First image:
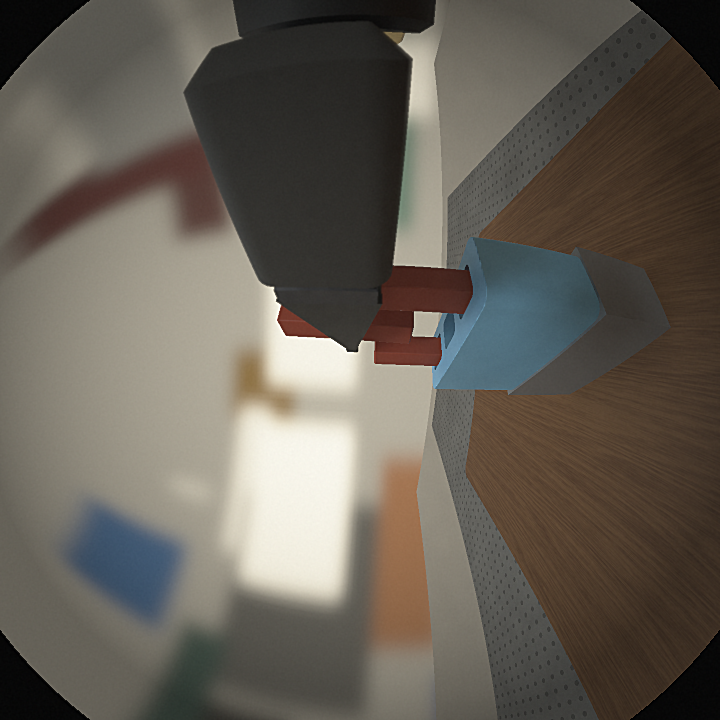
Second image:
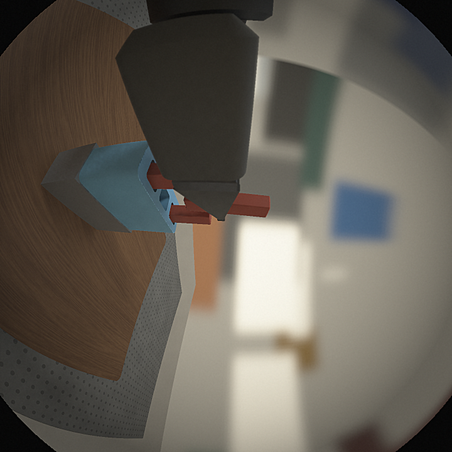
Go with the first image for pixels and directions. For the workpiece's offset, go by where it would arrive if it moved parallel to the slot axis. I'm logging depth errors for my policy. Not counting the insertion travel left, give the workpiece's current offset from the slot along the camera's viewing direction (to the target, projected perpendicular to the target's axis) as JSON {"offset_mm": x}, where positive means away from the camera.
{"offset_mm": 1.7}
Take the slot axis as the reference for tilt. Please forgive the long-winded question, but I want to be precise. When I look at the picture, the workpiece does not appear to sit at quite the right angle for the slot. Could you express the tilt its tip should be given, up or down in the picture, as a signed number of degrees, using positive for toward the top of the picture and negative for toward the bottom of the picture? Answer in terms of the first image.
+1.9°
